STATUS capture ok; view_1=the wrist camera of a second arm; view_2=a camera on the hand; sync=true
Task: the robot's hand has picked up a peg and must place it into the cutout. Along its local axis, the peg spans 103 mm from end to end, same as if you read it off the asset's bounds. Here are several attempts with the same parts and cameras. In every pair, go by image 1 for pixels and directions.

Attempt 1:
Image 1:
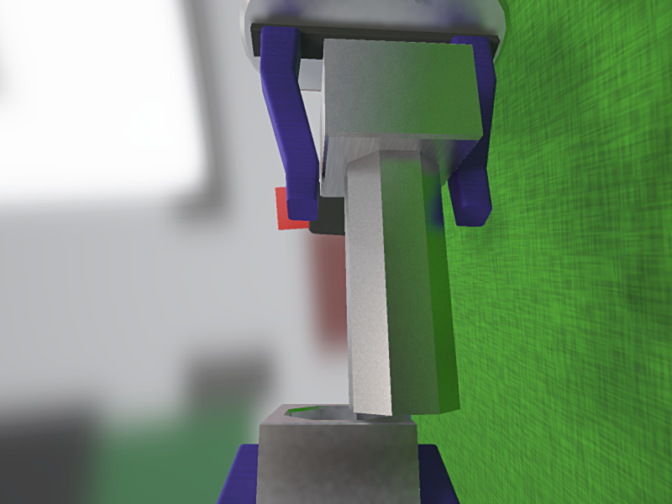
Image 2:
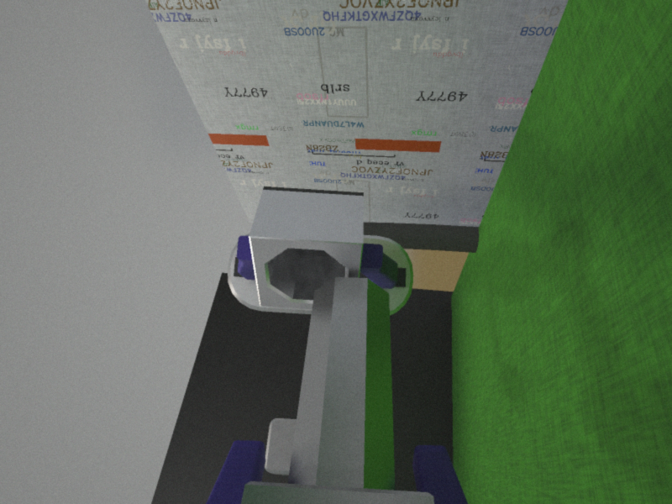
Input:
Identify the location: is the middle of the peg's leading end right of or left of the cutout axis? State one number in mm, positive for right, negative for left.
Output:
18.6
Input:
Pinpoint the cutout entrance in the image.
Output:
(338, 411)

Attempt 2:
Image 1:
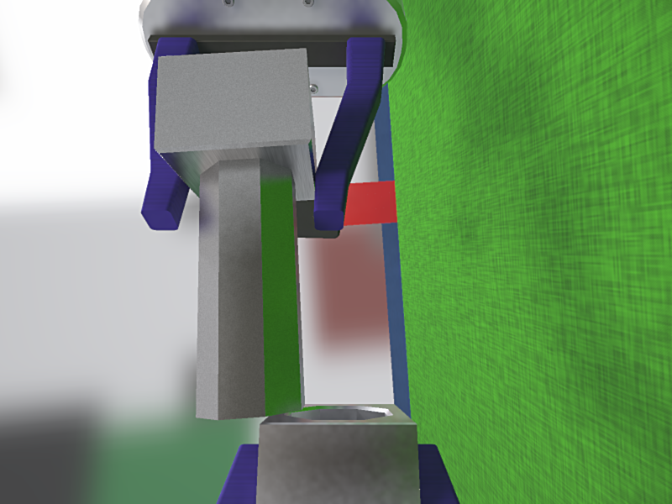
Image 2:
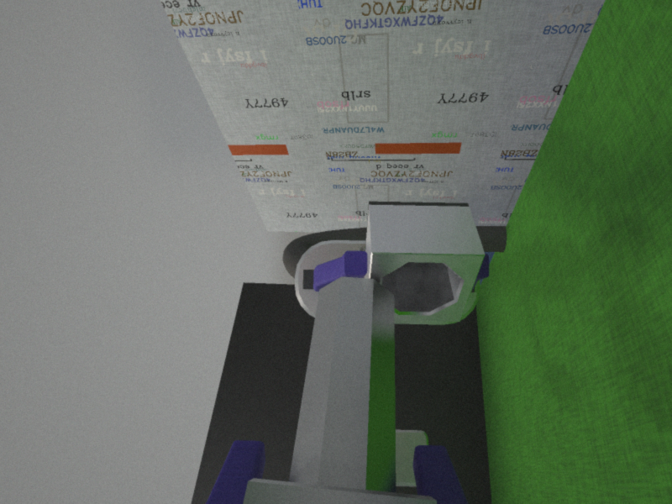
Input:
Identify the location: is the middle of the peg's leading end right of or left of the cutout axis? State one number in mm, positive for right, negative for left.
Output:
-24.8
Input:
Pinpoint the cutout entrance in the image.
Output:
(338, 411)

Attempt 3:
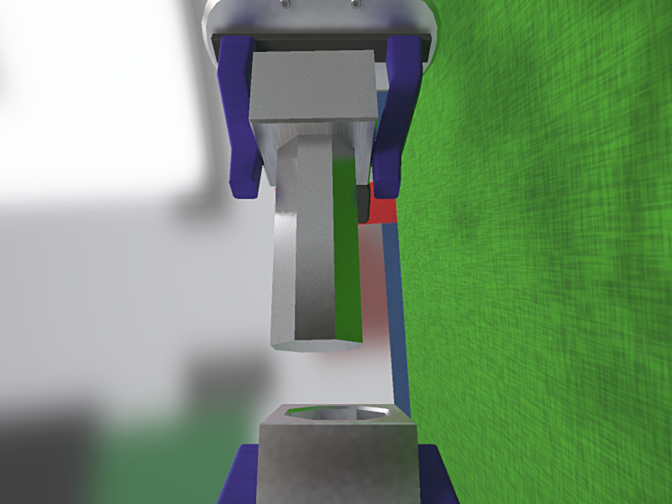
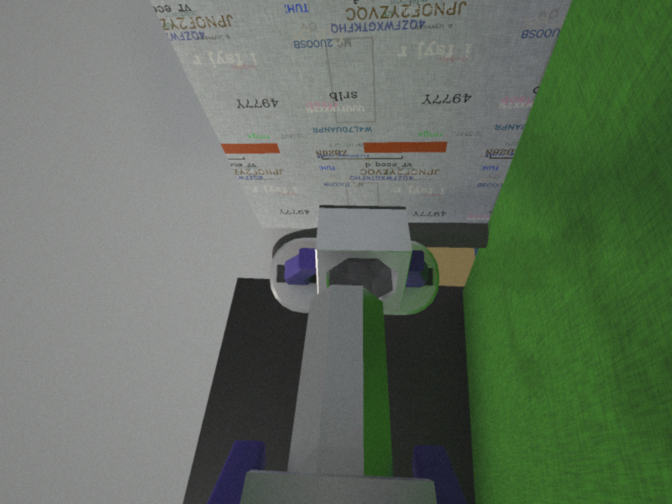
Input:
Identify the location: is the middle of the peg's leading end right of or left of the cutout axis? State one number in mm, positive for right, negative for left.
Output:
-6.6
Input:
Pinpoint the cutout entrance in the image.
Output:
(338, 411)

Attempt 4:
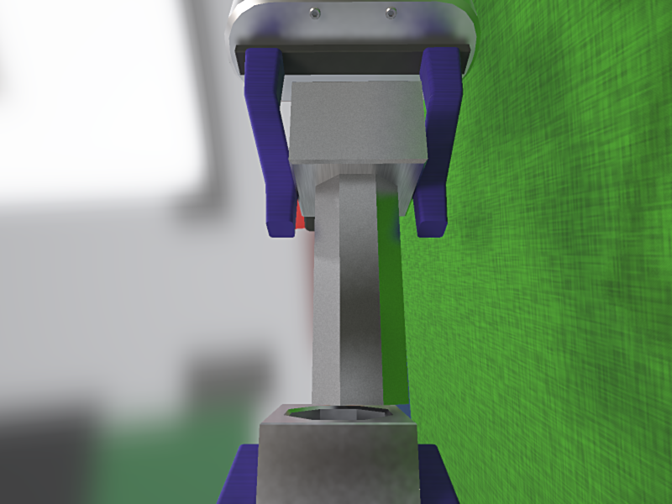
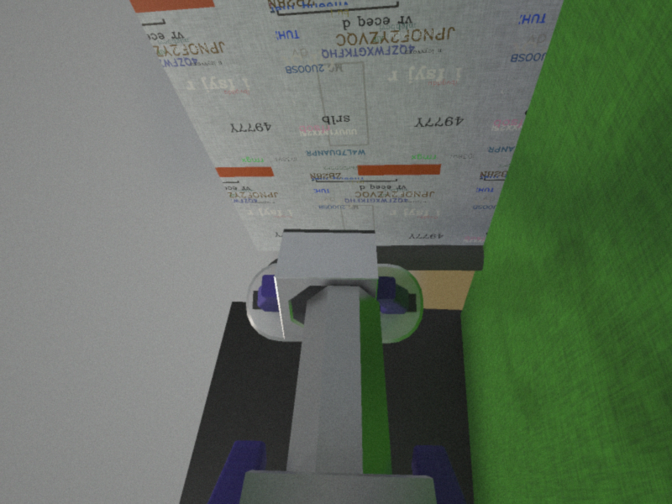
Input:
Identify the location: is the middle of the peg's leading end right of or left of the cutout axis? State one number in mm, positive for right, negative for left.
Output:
6.5
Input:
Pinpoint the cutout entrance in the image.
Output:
(338, 411)

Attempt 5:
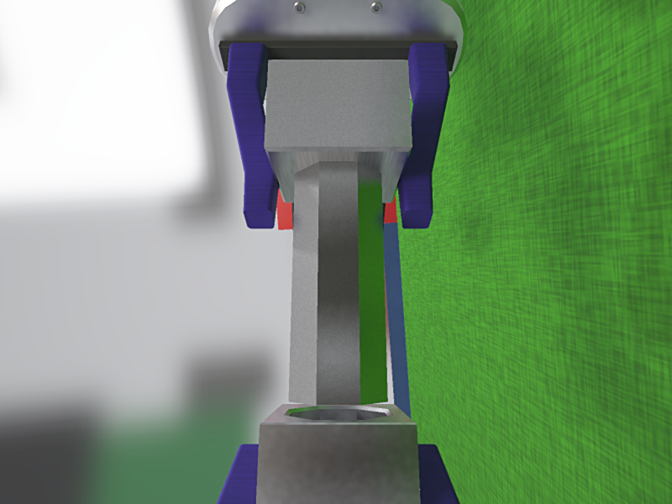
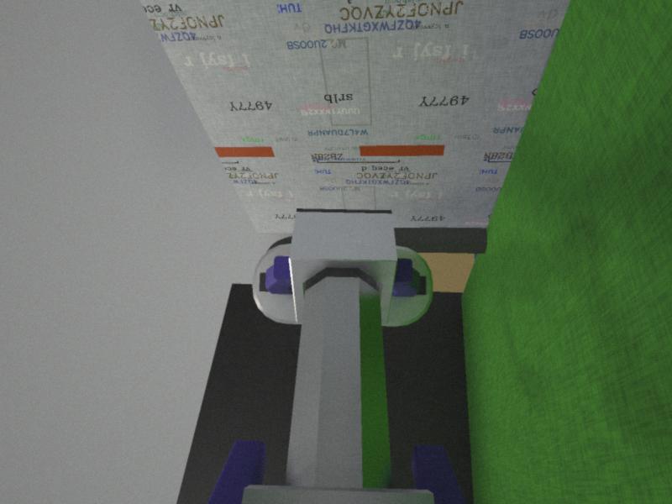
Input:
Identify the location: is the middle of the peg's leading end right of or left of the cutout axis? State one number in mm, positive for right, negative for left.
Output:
0.0
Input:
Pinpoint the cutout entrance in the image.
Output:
(338, 411)

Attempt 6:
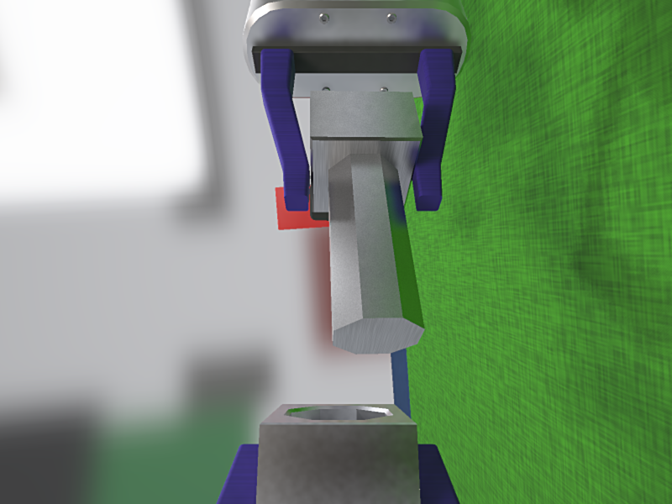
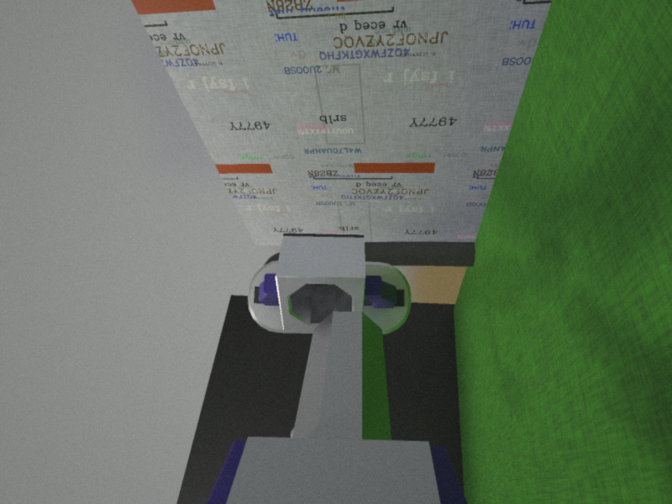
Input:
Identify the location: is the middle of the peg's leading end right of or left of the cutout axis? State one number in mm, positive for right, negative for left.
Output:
12.4
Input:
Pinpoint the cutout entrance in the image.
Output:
(338, 411)
